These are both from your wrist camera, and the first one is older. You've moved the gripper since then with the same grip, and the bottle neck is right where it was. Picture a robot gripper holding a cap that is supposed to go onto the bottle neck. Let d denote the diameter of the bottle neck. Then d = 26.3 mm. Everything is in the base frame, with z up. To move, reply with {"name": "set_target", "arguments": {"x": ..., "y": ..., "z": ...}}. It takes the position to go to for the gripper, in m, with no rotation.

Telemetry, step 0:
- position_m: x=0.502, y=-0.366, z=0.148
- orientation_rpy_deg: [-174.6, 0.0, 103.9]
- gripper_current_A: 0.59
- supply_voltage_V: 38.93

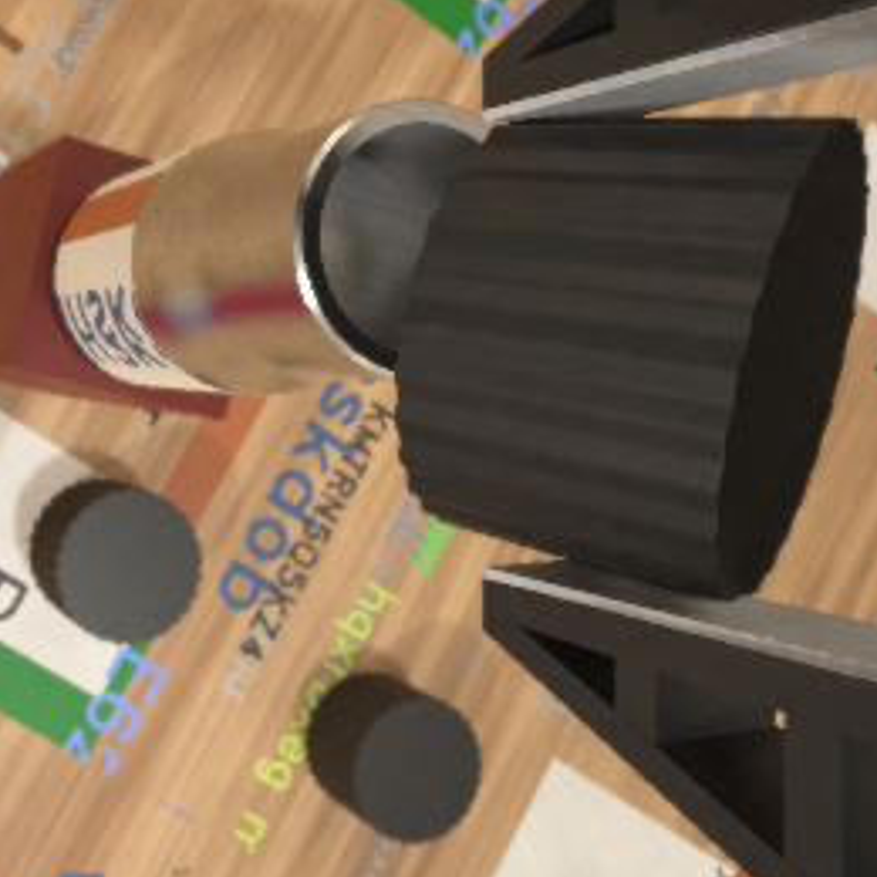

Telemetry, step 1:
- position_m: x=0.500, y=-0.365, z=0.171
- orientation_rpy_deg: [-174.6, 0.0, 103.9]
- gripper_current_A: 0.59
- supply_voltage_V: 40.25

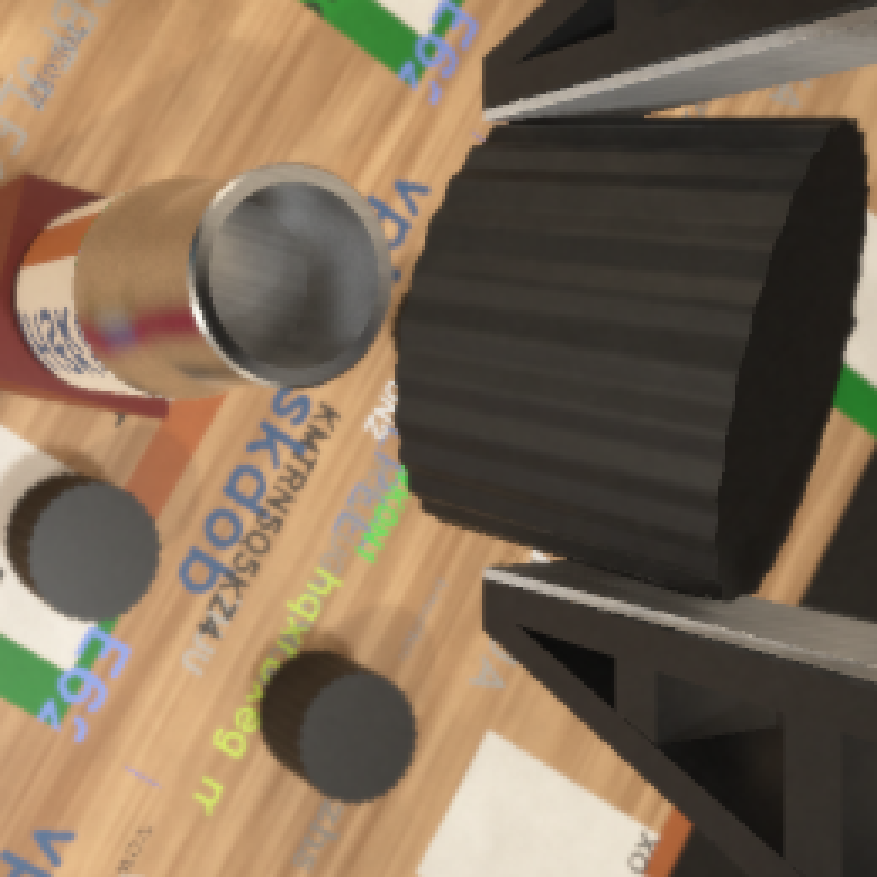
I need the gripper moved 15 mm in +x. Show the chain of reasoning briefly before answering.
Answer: Now at x=0.500, y=-0.365, z=0.171
Move by x=0.015, y=0.000, z=0.000
x: 0.500 + 0.015 = 0.515
y: -0.365 + 0.000 = -0.365
z: 0.171 + 0.000 = 0.171
Answer: {"name": "set_target", "arguments": {"x": 0.515, "y": -0.365, "z": 0.171}}
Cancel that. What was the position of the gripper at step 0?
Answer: x=0.502, y=-0.366, z=0.148
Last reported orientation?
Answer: [-174.6, 0.0, 103.9]
